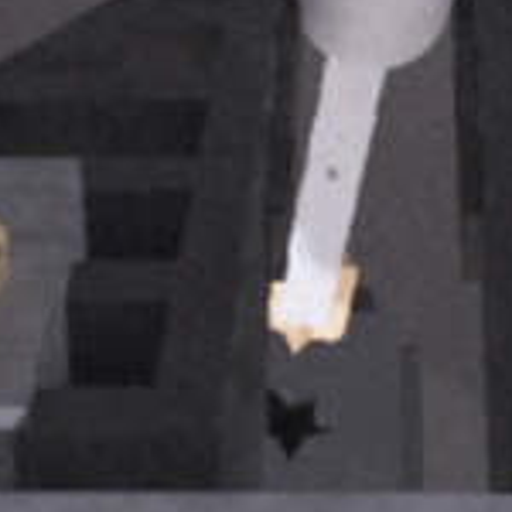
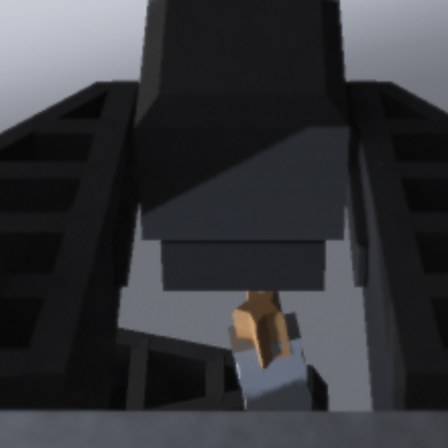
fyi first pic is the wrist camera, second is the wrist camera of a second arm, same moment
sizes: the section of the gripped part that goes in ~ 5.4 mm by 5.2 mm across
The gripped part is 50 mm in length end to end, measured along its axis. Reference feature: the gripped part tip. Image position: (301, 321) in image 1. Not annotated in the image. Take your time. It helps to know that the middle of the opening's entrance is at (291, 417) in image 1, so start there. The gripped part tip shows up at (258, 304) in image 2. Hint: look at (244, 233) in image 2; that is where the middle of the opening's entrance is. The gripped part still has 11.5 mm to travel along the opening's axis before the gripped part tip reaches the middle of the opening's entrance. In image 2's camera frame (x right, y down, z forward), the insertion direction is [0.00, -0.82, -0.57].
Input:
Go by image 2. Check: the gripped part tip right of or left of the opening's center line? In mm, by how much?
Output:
right, 1 mm
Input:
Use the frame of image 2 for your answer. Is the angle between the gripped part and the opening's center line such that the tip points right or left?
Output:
left
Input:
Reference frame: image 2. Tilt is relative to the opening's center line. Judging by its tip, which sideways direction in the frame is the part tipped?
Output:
Left
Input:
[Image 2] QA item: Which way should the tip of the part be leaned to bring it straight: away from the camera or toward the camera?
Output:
The tip should be leaned 9° away from the camera.
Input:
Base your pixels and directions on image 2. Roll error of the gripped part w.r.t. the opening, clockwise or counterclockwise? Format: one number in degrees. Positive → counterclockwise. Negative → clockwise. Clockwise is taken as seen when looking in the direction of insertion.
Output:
-10
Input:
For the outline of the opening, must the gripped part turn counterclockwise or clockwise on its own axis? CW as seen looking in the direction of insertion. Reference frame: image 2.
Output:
counterclockwise
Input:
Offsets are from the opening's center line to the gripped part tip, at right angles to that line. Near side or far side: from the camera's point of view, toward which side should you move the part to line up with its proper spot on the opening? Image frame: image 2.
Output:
Near side
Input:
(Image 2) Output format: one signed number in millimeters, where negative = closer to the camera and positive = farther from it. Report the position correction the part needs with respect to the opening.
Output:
-1
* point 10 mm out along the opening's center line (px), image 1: (285, 351)
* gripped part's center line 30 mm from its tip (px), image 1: (364, 28)
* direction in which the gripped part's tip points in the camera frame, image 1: [-0.13, 0.74, 0.66]
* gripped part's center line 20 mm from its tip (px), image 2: (278, 402)
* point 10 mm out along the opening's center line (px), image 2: (244, 302)
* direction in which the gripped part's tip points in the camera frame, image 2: [-0.11, -0.73, -0.68]
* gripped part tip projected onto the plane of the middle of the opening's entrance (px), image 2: (258, 225)
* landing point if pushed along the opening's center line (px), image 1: (307, 397)
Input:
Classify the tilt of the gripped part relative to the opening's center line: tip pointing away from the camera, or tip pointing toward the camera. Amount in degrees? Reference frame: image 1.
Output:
toward, 6°
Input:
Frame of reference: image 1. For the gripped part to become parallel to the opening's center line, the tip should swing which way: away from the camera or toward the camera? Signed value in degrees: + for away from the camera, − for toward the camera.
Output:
6
